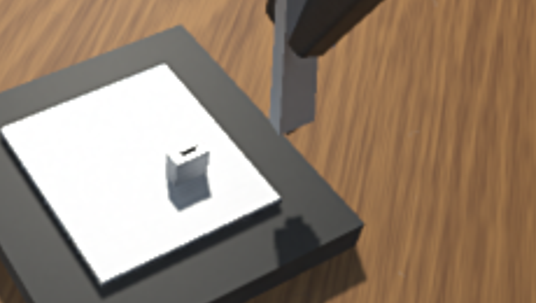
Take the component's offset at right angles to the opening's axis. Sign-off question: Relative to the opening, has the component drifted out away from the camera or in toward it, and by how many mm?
Out away from the camera, 11 mm
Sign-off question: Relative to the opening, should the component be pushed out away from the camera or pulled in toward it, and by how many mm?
In toward the camera, 11 mm
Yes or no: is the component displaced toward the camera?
No
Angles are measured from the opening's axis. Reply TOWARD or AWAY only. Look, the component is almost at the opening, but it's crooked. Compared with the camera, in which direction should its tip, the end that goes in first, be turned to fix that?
TOWARD
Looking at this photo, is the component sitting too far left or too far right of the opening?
It's sitting too far right.
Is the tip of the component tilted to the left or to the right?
The tip is tilted to the right.
